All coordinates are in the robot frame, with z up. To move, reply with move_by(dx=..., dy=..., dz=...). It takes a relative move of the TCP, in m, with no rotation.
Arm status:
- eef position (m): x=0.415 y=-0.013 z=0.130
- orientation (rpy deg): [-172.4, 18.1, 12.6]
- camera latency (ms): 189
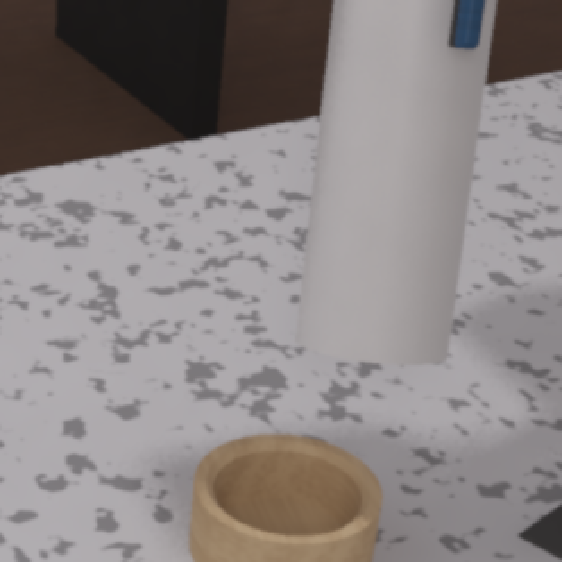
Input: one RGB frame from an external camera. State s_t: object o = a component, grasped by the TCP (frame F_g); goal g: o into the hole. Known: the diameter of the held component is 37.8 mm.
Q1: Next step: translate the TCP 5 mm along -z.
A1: move_by(dx=0.000, dy=0.000, dz=-0.005)

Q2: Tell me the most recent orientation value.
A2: [-172.4, 18.1, 12.6]

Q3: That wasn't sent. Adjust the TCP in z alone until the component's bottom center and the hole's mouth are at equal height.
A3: move_by(dx=0.000, dy=0.000, dz=-0.039)
